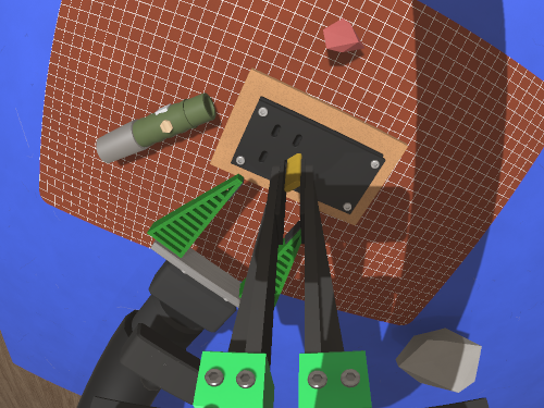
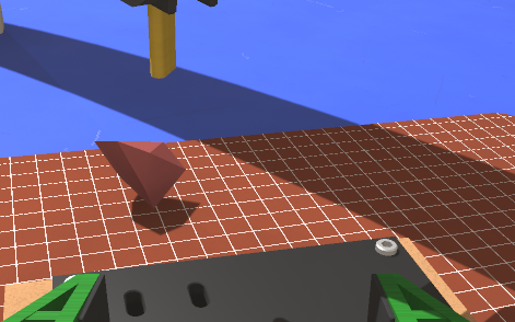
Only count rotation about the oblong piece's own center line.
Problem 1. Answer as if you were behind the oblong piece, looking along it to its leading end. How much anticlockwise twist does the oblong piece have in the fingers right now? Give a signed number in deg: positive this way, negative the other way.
+31
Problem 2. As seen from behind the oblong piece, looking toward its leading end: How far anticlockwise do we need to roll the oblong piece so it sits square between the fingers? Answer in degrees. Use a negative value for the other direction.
-31
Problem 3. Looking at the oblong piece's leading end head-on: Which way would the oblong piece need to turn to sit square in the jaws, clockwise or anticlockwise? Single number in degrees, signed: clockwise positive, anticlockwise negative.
-31
